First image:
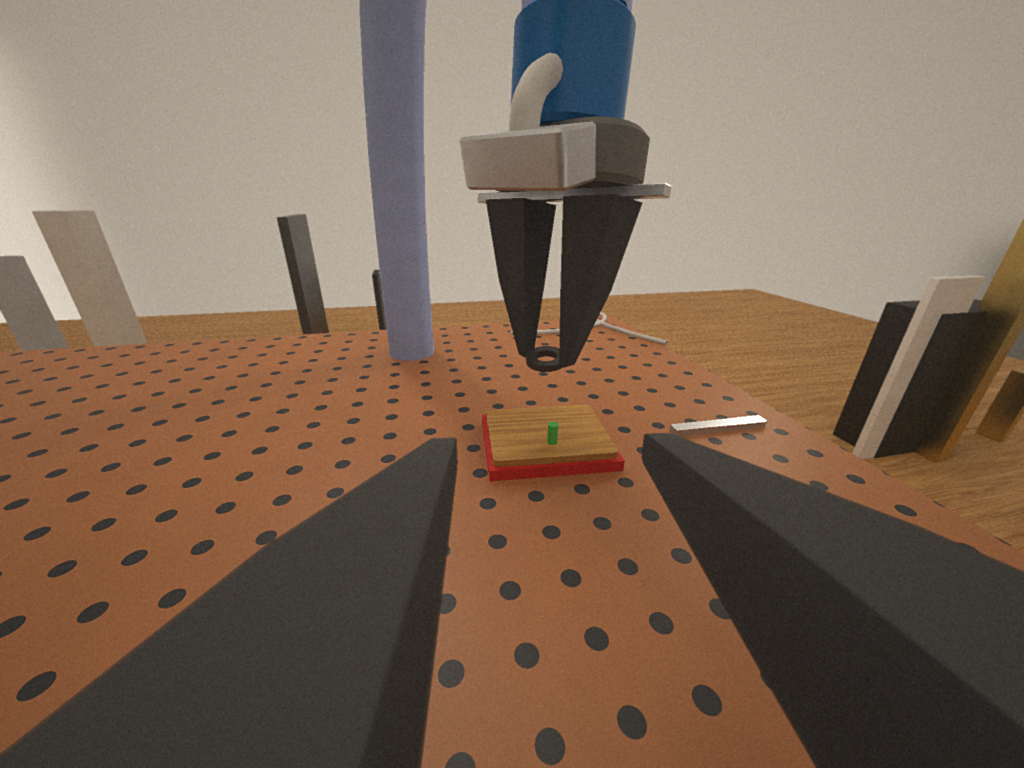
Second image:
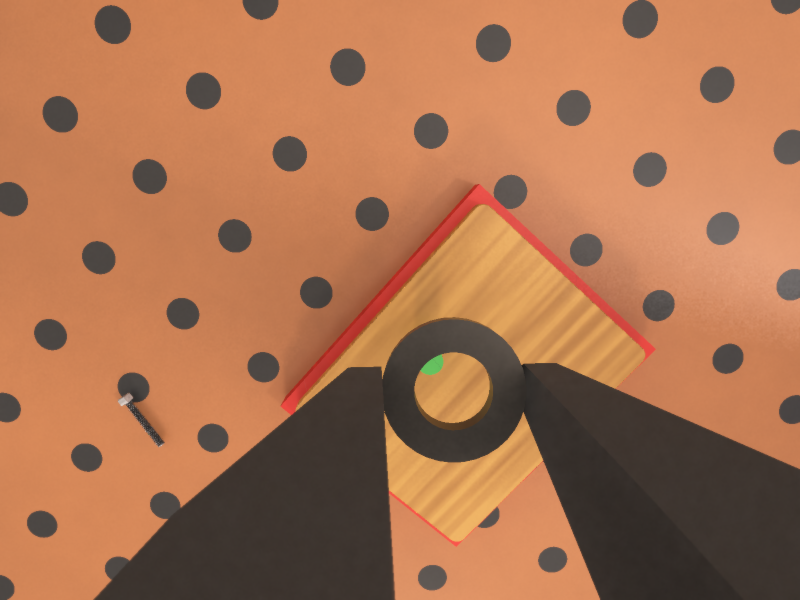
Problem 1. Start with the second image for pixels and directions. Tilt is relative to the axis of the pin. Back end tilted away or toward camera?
toward

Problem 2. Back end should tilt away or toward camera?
away

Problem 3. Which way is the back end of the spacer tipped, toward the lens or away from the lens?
Toward the lens

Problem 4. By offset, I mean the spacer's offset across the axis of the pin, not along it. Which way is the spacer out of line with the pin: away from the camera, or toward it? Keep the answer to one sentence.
It is out of line toward the camera.

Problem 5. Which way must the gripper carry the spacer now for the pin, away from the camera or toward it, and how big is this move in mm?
Away from the camera, 12.2 mm.

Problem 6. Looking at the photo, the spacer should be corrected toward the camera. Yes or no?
No

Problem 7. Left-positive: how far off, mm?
-3.6 mm

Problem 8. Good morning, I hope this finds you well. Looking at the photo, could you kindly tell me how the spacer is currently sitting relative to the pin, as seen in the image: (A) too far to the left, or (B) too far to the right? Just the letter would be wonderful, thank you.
B

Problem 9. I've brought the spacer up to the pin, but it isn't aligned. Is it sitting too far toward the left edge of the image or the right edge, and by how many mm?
The right edge, 3.6 mm
